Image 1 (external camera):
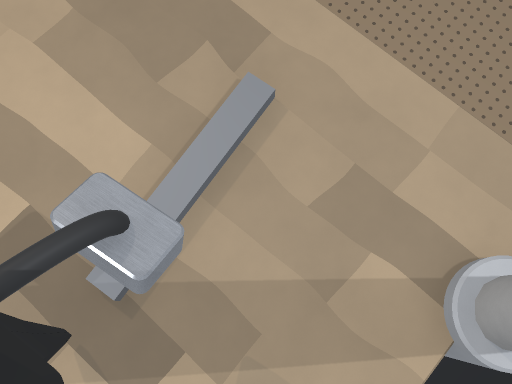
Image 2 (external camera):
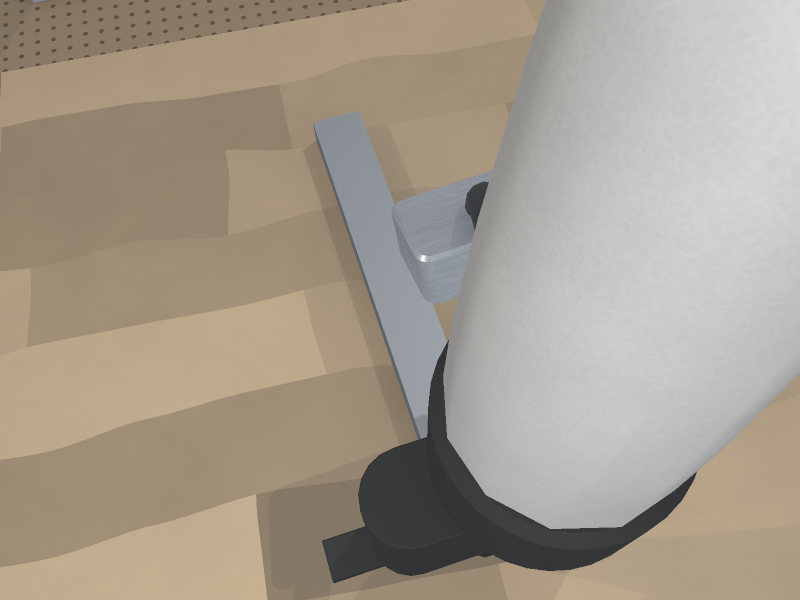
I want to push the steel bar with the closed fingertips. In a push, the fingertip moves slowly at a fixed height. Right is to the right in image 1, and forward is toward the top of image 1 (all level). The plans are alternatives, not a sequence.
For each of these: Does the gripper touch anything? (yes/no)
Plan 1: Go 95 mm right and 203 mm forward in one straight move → yes
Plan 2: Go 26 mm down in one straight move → yes
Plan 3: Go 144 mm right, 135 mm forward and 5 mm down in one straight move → yes
